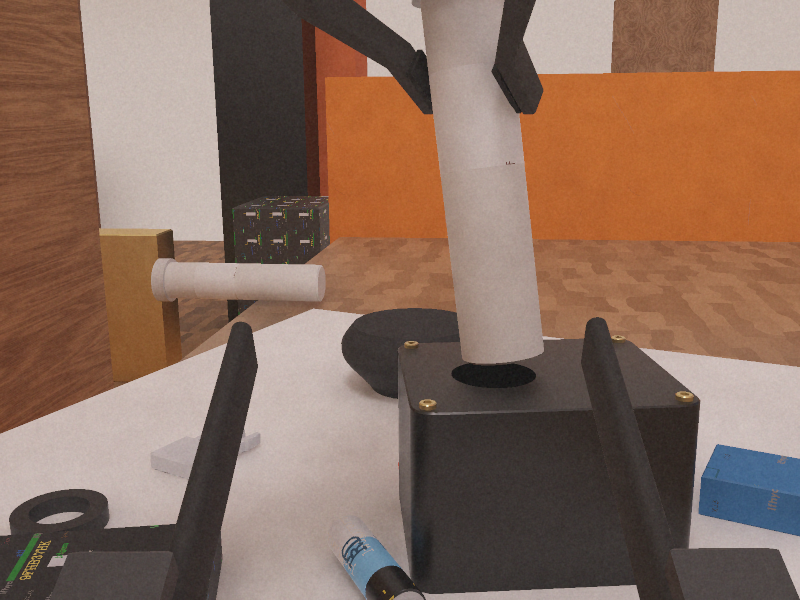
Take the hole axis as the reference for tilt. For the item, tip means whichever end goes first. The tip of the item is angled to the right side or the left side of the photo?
It is angled to the right side.
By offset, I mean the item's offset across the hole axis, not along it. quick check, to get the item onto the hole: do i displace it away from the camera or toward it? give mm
toward the camera, 6.1 mm
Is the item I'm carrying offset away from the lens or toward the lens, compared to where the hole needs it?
It's offset away from the lens.
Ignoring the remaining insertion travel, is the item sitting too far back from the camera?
Yes.
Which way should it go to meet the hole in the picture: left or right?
Left
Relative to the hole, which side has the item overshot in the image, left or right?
Right
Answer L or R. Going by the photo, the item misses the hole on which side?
R
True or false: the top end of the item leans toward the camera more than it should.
False
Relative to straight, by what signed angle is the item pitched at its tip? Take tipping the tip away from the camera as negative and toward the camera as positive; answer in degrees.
+5°
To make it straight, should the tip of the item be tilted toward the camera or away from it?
The tip should be tilted 5° away from the camera.
